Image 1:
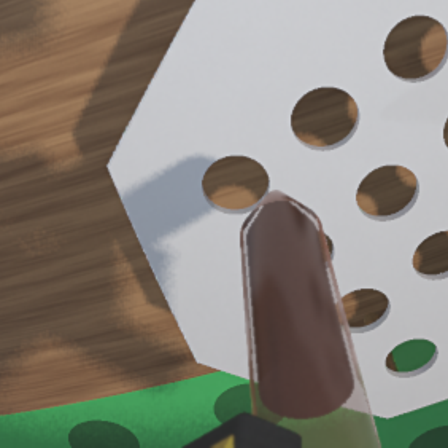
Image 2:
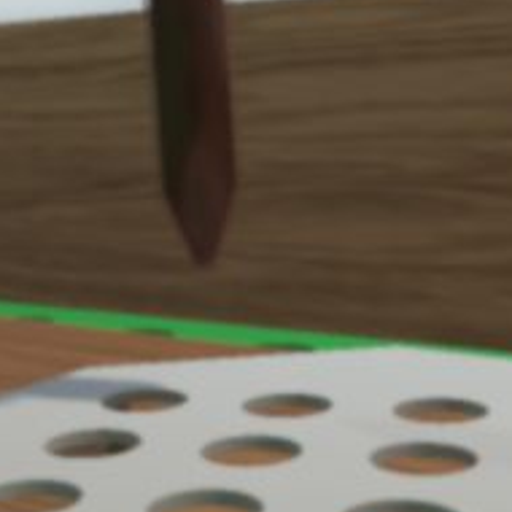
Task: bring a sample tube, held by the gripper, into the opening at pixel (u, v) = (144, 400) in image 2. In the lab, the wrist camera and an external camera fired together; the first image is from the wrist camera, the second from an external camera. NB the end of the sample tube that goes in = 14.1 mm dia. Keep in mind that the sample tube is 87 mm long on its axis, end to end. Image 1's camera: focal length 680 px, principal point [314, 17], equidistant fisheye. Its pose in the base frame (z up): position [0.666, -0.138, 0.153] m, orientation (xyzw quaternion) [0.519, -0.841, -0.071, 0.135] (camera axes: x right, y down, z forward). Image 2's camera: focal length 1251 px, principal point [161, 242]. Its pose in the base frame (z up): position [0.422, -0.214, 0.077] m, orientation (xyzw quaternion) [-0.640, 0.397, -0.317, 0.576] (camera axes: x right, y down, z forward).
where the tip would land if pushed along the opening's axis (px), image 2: [211, 397]
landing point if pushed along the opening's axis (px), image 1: [265, 146]
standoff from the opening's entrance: 22.0 mm
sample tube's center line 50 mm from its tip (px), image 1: [308, 400]
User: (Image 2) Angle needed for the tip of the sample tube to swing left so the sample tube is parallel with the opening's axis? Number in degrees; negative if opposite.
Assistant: 1
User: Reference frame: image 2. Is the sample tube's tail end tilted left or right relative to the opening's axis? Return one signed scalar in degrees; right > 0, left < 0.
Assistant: -1
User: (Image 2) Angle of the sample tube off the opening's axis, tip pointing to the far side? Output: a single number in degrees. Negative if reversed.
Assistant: -1
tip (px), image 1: [275, 198]
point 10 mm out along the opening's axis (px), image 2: [141, 342]
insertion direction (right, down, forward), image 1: [-0.15, -0.26, 0.95]
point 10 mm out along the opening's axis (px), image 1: [238, 209]
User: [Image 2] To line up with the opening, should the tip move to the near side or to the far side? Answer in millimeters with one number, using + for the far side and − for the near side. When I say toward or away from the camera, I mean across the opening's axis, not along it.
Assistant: 0.1
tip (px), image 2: [205, 268]
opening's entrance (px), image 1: [235, 185]
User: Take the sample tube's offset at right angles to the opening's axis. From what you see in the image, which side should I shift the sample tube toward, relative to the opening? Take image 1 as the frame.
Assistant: The left
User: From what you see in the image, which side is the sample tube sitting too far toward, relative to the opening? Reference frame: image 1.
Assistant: The right
